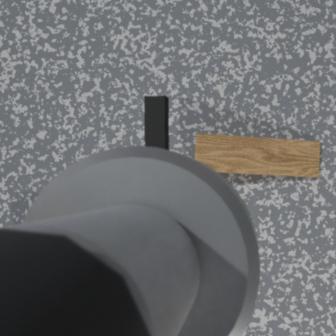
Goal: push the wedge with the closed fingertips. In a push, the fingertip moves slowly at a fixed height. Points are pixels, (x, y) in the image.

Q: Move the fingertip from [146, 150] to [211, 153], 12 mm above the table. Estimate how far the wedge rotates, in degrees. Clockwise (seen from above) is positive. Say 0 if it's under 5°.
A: 0
